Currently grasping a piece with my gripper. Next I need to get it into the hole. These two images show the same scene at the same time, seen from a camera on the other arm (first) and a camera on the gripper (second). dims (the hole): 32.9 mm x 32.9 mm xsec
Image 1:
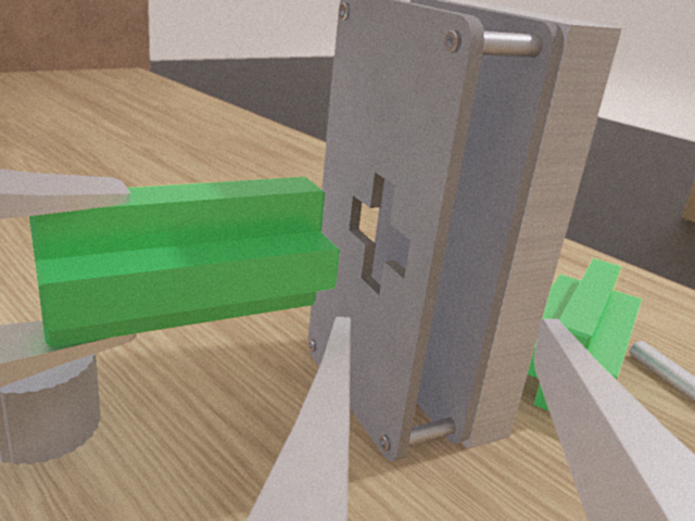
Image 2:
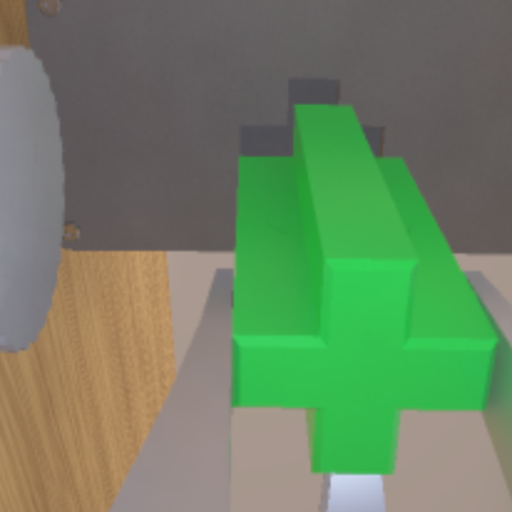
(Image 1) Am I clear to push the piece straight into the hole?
Yes. It's lined up and straight, so slide it straight in.
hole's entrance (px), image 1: [376, 234]
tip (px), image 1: [313, 241]
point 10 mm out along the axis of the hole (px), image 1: [344, 238]
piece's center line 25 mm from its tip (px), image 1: [221, 251]
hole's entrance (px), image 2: [310, 149]
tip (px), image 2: [318, 180]
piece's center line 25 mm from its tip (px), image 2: [330, 233]
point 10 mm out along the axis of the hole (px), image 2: [314, 164]
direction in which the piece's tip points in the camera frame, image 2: [0.02, -0.40, 0.92]
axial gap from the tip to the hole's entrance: 19.4 mm
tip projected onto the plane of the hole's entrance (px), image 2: [310, 149]
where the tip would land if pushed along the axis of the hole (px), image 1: [376, 234]
